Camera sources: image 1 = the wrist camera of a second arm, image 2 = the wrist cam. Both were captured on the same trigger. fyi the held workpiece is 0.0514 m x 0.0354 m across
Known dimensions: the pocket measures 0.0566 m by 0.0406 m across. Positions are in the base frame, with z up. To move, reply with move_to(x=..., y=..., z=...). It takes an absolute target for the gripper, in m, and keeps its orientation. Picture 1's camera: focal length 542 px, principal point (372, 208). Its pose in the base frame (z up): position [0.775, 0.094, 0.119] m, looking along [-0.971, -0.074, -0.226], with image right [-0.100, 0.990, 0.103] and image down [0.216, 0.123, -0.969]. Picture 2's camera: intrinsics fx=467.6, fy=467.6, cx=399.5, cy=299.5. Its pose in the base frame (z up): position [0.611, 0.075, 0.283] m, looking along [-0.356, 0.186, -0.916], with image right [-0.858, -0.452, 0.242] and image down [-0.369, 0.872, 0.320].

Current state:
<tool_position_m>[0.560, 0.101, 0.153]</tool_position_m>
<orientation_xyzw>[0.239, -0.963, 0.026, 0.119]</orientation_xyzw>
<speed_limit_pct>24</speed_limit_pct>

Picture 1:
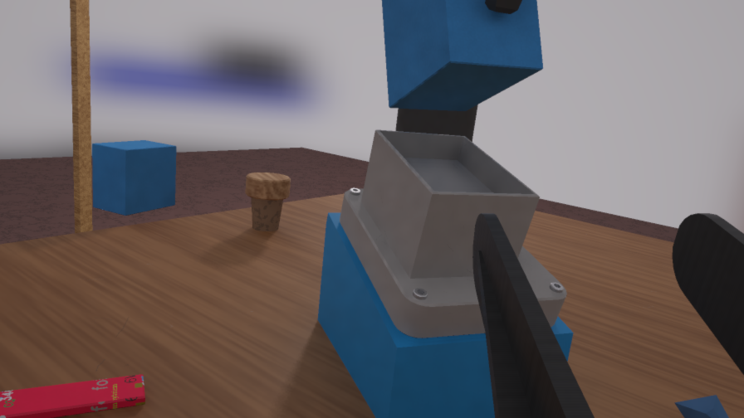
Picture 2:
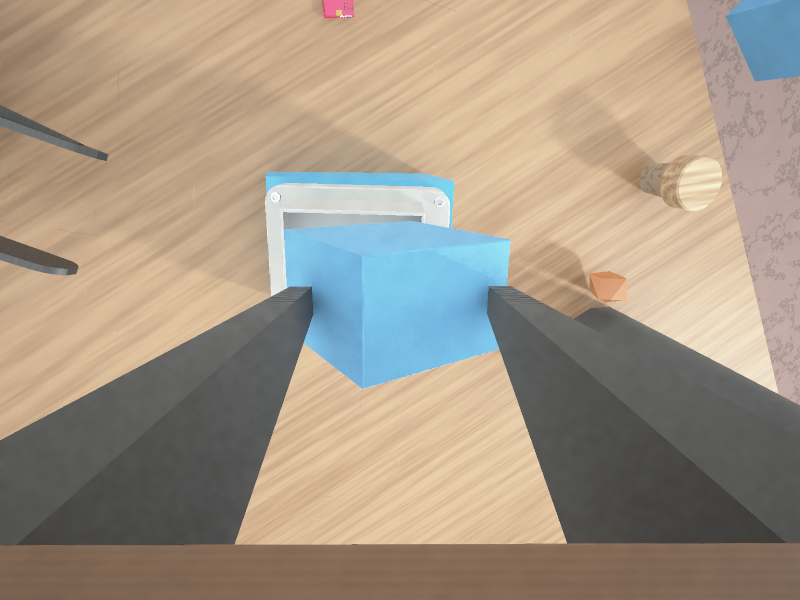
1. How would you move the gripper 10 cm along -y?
move_to(x=0.560, y=0.001, z=0.153)
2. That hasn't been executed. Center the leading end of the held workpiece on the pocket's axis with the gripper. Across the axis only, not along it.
move_to(x=0.561, y=0.105, z=0.152)
